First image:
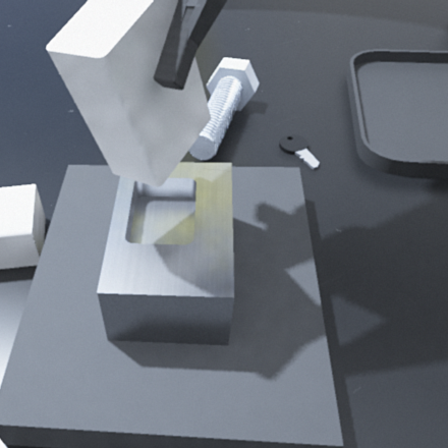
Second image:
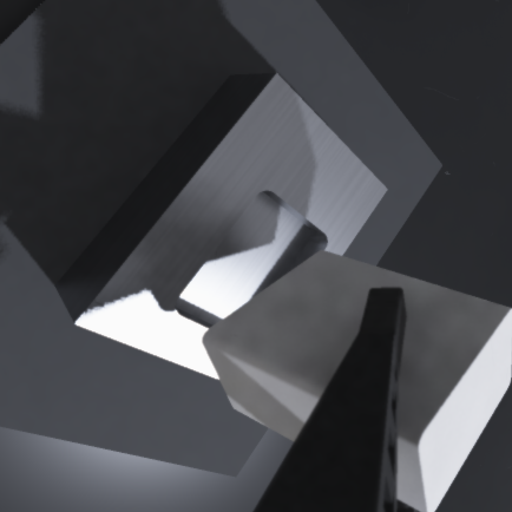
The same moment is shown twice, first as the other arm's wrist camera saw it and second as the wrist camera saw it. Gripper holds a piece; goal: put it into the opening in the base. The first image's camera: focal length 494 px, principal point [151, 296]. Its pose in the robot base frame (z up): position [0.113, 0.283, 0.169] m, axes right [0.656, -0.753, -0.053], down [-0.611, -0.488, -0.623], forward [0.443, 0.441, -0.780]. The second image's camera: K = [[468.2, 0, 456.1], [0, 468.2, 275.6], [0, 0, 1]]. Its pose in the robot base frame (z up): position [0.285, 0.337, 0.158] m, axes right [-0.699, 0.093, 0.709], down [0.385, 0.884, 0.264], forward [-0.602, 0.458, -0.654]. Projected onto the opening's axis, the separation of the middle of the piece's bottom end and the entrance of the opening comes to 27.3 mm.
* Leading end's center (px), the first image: [161, 144]
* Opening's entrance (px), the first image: [162, 209]
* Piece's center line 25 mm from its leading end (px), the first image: [142, 95]
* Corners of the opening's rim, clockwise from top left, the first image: [135, 177], [196, 178], [193, 245], [123, 243]
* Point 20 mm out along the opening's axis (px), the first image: [160, 172]
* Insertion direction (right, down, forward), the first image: [0.05, 0.62, 0.78]
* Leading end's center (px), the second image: [282, 325]
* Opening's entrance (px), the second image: [259, 271]
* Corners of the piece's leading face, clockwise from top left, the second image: [197, 335], [324, 246], [341, 318], [235, 413]
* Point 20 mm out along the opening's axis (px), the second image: [289, 289]
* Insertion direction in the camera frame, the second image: [-0.71, -0.26, 0.65]
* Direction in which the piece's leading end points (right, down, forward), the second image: [-0.87, -0.26, 0.41]
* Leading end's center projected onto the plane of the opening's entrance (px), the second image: [241, 295]
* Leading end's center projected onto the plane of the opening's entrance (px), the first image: [163, 195]
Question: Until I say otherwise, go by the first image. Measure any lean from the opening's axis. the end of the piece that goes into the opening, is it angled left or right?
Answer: right
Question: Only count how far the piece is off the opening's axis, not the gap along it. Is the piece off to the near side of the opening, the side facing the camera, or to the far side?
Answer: far
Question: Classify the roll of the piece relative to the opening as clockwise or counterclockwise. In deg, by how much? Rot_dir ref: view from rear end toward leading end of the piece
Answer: 31 degrees clockwise
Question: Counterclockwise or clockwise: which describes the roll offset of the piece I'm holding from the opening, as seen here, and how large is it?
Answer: Clockwise, 31°.
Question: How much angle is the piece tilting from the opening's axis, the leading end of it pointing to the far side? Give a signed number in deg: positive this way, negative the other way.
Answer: +7
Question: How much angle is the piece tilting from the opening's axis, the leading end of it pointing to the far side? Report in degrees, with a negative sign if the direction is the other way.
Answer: +7
